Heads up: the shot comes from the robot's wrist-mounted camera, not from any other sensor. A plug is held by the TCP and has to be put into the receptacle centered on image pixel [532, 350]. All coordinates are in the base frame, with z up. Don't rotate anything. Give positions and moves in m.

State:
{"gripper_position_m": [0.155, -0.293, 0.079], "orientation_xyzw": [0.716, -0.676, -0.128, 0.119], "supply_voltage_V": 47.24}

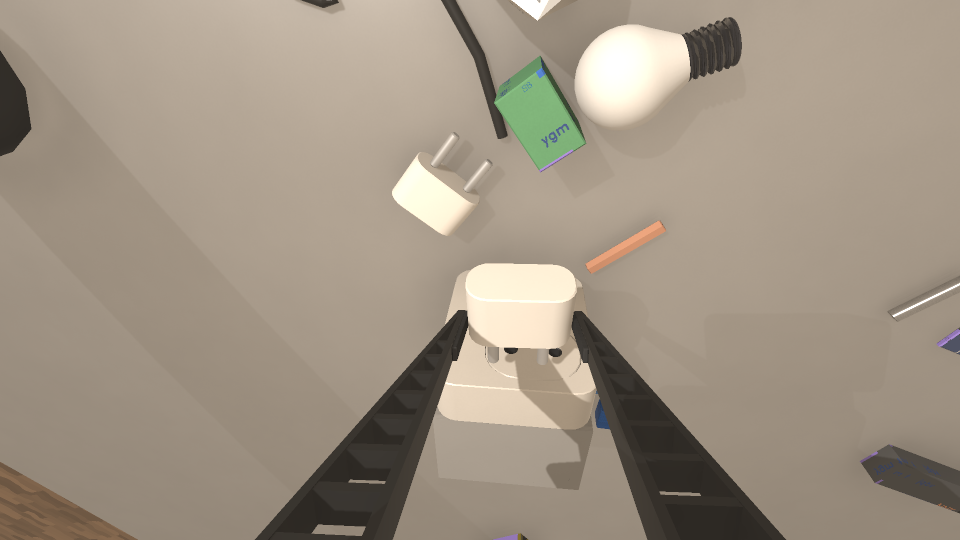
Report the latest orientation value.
[0.716, -0.676, -0.128, 0.119]
